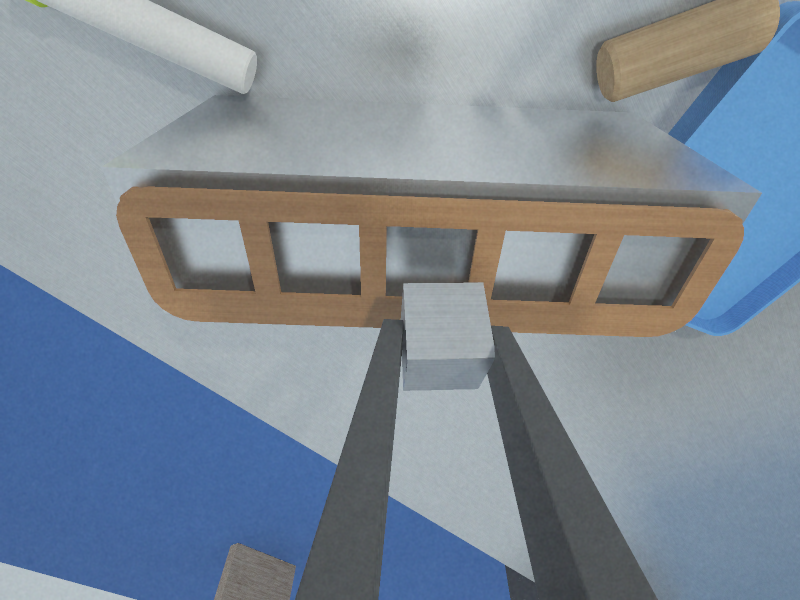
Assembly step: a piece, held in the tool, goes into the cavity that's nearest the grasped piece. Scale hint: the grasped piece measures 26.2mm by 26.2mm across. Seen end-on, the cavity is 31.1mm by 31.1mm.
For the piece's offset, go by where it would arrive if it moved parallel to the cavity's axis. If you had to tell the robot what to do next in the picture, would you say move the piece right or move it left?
I'd say move it left.
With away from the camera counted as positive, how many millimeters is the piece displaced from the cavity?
8.4 mm
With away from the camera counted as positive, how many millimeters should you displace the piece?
-8.4 mm
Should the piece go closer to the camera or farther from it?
Closer
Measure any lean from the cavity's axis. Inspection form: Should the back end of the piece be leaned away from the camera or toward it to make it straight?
The back end should be leaned 19° toward the camera.
